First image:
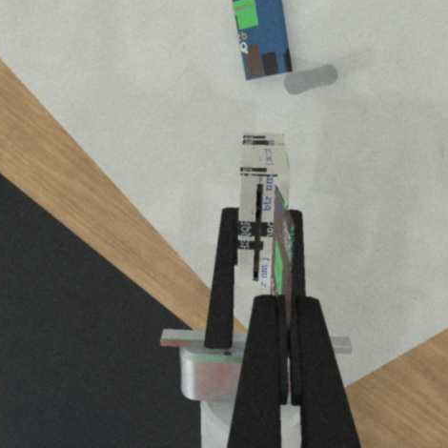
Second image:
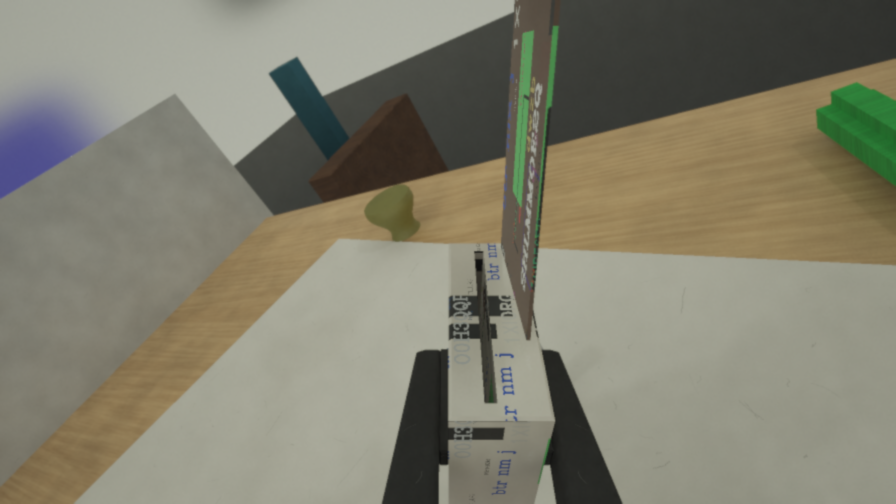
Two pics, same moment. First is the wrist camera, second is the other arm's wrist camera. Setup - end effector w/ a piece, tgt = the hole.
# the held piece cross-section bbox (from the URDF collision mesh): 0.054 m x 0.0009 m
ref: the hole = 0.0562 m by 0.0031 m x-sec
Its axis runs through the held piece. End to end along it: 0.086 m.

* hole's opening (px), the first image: (257, 235)
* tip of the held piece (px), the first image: (273, 240)
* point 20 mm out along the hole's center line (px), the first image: (257, 256)
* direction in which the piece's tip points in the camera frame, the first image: [0.03, -0.18, 0.98]
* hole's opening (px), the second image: (483, 314)
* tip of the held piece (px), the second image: (512, 285)
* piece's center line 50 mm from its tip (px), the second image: (526, 88)
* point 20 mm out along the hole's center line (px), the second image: (487, 258)
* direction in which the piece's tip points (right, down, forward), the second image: [-0.01, 0.92, 0.39]
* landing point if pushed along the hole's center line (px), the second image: (510, 308)
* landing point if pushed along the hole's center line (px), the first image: (272, 231)

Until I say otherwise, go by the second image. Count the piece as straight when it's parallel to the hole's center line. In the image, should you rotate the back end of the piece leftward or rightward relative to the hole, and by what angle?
Rightward, 2°

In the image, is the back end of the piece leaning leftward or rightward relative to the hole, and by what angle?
Leftward, 2°

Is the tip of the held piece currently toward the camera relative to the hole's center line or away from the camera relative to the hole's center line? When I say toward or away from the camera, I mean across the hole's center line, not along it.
away

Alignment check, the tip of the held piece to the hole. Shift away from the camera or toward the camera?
toward

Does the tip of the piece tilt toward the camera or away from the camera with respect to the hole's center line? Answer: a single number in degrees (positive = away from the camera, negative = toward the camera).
-16

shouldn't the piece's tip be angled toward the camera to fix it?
no

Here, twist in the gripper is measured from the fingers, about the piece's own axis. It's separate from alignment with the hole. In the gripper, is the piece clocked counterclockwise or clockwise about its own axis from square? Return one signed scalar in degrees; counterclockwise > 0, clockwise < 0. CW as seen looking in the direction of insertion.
0
